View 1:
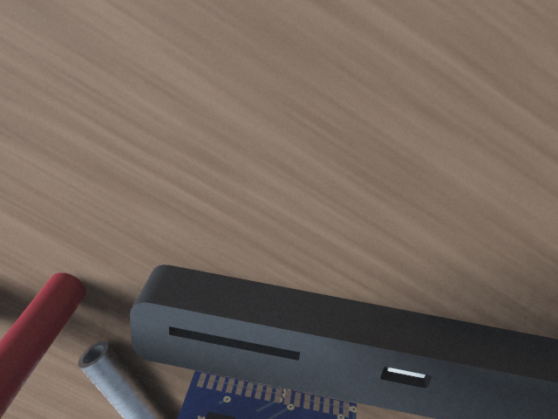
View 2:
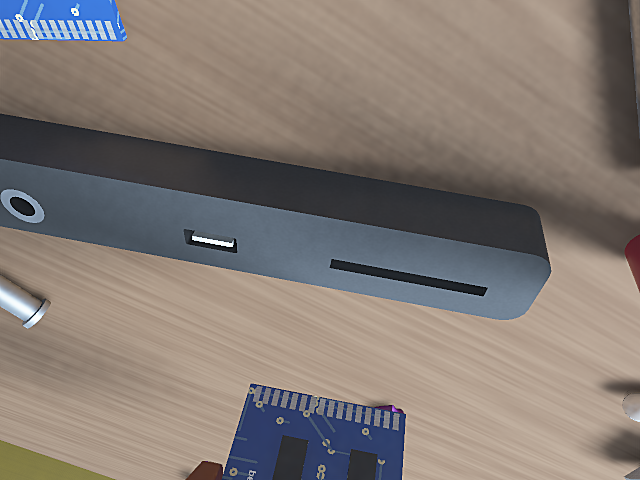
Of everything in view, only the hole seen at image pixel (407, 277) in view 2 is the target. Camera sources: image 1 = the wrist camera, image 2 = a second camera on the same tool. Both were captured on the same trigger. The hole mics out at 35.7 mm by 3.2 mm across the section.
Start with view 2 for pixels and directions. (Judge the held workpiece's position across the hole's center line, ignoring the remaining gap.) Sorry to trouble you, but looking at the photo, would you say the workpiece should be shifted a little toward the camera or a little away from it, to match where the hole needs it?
toward
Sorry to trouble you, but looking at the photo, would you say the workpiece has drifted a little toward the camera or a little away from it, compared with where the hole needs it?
away
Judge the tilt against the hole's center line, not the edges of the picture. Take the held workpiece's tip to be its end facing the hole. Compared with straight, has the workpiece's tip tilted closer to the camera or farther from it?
Closer to the camera.
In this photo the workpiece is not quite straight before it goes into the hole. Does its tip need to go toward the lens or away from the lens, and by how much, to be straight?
Away from the lens, 2°
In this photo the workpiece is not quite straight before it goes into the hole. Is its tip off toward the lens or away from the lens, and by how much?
Toward the lens, 2°
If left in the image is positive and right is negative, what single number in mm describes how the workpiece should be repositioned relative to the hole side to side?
-14 mm
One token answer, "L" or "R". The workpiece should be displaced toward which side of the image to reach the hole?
R
